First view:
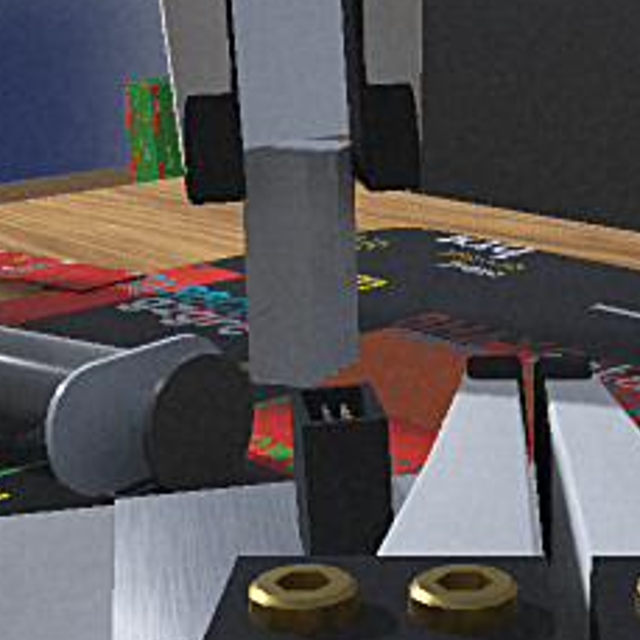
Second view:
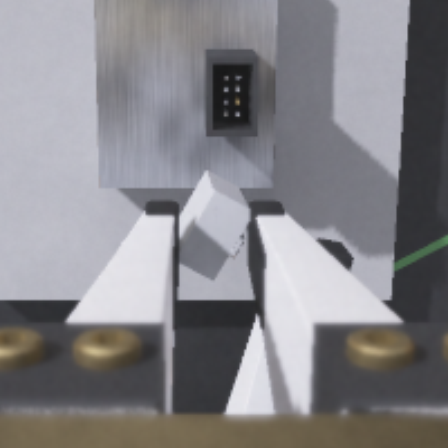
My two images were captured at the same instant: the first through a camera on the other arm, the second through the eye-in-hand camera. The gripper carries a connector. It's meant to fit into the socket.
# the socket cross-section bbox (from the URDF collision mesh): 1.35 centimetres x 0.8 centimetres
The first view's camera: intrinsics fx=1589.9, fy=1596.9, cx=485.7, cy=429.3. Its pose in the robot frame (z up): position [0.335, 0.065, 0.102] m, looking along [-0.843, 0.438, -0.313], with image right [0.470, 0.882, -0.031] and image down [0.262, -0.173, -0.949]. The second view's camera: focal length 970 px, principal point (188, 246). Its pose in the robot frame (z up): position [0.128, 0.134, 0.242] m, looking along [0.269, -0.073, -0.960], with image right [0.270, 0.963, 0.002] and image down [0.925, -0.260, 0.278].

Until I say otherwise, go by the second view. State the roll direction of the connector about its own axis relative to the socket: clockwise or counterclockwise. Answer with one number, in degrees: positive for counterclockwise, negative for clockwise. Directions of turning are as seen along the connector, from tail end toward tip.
-29

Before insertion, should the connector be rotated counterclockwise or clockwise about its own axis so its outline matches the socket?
counterclockwise

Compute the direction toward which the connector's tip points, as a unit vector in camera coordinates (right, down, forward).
[-0.04, -0.26, 0.97]

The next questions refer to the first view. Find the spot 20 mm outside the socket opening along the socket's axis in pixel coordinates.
(327, 246)

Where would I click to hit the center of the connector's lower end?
(306, 371)

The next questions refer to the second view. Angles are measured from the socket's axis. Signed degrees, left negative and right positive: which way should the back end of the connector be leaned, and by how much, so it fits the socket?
-2°

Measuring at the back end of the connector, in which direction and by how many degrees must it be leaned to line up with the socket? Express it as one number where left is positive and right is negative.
+2°

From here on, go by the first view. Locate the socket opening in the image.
(336, 403)

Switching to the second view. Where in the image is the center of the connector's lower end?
(206, 206)

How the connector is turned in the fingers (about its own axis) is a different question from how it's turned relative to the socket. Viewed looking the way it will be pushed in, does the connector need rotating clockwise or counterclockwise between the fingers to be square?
counterclockwise

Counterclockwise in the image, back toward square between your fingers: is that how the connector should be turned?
Yes

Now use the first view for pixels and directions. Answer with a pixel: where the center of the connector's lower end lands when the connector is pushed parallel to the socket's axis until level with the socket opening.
(312, 458)

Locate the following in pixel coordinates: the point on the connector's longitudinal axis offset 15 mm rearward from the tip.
(301, 237)

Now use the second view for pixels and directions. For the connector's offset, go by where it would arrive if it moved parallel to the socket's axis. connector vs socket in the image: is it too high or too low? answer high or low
low

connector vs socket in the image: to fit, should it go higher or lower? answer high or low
high

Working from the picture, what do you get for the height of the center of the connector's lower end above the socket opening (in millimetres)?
10

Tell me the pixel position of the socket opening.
(232, 97)

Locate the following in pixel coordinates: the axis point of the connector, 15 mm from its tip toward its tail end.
(211, 223)

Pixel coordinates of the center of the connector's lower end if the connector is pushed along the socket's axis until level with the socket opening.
(205, 194)

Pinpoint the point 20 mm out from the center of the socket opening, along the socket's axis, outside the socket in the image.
(237, 111)

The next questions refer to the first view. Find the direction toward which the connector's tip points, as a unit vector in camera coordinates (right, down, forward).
[0.00, 0.96, 0.28]

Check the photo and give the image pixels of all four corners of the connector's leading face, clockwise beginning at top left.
(250, 382), (298, 355), (359, 359), (314, 388)

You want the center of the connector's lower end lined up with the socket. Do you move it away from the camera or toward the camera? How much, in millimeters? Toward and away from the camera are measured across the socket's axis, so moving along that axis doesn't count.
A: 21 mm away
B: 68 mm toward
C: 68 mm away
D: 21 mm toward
A

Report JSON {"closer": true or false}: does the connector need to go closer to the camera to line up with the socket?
{"closer": false}

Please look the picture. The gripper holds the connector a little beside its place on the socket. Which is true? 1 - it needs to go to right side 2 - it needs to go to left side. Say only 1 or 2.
1
